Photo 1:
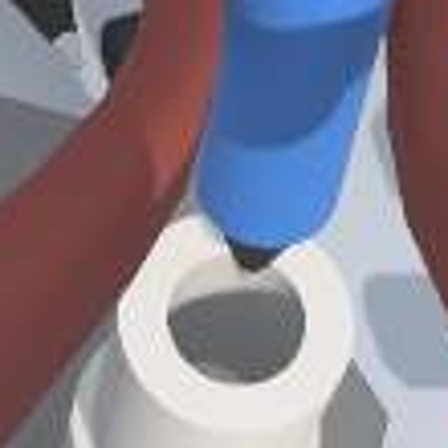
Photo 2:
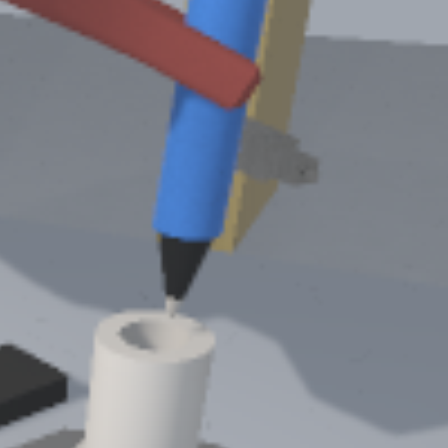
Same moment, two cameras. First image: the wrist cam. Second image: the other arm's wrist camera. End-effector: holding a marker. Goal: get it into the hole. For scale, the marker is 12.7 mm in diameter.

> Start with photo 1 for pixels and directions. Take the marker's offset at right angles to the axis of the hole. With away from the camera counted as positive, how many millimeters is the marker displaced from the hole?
2.7 mm
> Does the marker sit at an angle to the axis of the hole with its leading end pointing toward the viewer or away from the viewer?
toward
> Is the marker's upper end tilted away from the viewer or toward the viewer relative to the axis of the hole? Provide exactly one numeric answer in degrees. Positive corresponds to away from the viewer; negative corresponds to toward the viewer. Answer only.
2
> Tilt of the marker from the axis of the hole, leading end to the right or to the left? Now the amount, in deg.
4° right
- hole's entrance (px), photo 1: (236, 318)
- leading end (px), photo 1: (247, 275)
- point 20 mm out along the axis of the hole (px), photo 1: (269, 231)
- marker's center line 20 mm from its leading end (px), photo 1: (269, 171)
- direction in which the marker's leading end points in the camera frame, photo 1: [-0.09, 0.55, 0.83]
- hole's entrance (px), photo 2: (154, 335)
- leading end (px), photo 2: (171, 317)
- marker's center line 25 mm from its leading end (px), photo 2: (193, 191)
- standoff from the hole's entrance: 0.41 cm
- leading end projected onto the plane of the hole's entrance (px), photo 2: (168, 336)
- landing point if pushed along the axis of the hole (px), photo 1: (241, 292)
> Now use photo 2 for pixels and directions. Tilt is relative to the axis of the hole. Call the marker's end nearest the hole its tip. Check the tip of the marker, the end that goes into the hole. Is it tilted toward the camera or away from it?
Toward the camera
